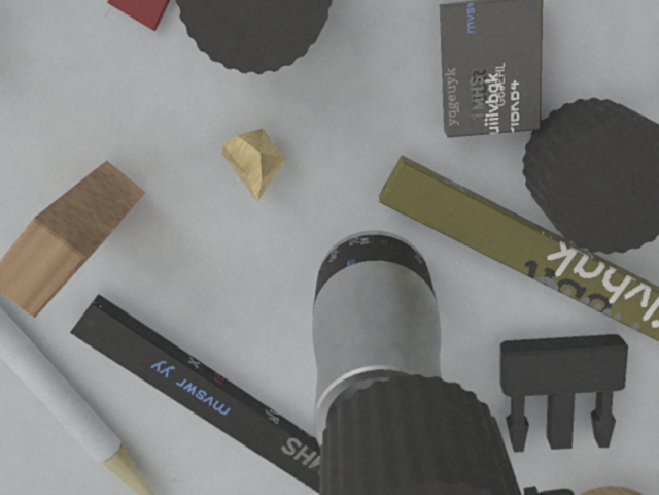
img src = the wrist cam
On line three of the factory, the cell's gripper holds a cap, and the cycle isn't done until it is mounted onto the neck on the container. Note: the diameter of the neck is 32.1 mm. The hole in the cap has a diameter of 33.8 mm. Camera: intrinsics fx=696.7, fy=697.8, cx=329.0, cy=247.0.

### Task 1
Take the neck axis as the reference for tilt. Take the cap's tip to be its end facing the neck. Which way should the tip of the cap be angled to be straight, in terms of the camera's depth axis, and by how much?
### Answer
Away from the camera, 3°
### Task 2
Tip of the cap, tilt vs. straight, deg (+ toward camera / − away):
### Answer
3°
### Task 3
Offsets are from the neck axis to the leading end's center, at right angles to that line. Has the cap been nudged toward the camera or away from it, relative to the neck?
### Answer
Toward it
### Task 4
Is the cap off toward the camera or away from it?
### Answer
toward
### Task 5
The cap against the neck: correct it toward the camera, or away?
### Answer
away
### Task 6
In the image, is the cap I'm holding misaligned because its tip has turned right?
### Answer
No
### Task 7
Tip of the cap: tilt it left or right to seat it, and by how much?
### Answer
Right by 2°
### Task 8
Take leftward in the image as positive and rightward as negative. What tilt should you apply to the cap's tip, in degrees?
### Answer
-2°
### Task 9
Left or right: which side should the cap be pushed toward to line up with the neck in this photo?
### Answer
left
